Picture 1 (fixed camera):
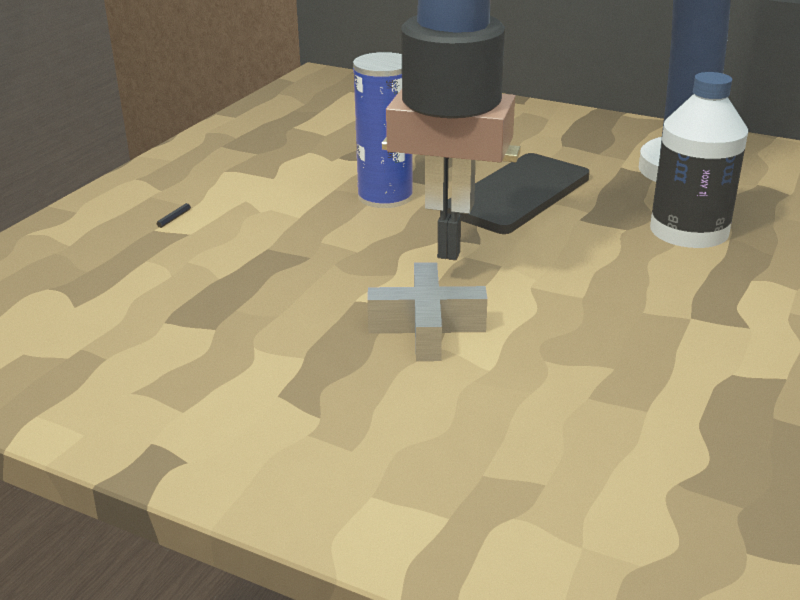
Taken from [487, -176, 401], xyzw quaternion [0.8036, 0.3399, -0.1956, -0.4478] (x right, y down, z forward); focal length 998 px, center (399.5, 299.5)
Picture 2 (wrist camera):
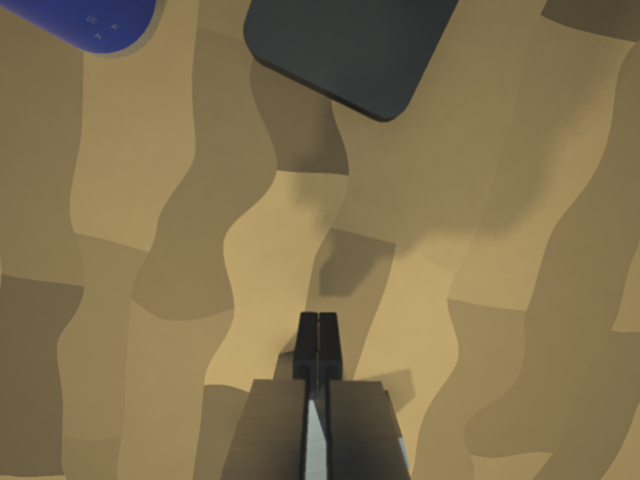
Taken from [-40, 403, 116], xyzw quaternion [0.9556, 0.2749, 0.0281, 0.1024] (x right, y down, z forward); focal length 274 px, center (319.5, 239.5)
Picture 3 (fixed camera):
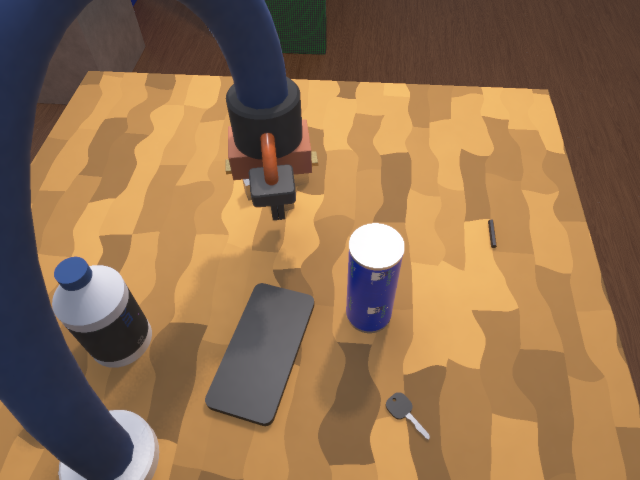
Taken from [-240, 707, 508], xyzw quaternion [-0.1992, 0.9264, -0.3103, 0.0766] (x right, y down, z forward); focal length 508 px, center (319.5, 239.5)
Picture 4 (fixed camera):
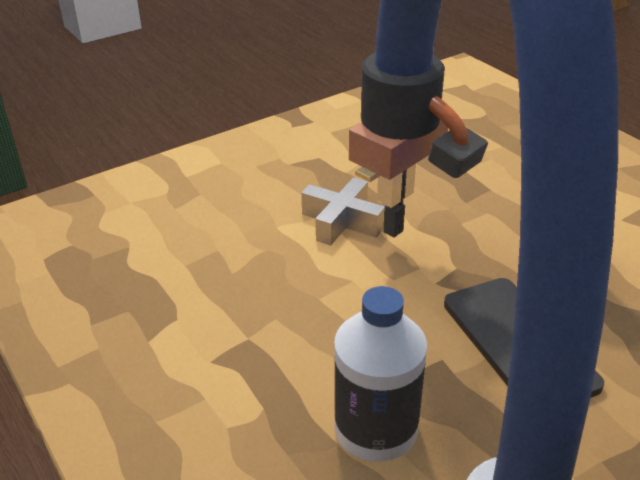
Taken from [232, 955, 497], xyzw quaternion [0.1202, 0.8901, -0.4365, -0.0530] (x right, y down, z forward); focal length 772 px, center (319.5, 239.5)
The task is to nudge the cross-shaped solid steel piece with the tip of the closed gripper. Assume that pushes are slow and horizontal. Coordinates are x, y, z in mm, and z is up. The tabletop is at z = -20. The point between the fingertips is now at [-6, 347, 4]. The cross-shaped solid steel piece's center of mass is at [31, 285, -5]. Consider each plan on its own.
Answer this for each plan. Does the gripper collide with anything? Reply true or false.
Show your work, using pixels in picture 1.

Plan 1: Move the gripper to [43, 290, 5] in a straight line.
Path of the gripper's tip: [448, 255] to [443, 302]
Height above the table: 24 mm to 25 mm
After 19 mm, a finger hits the cross-shaped solid steel piece at [436, 262].
Answer: true

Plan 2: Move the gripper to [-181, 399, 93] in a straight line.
Path of the gripper's tip: [448, 255] to [351, 84]
Height above the table: 24 mm to 113 mm
After 164 mm, a finger hits the can at [372, 75].
Answer: true

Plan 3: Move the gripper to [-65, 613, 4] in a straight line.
Path of the gripper's tip: [448, 255] to [588, 146]
Height above the table: 24 mm to 24 mm
Nothing is in the way.
Answer: false
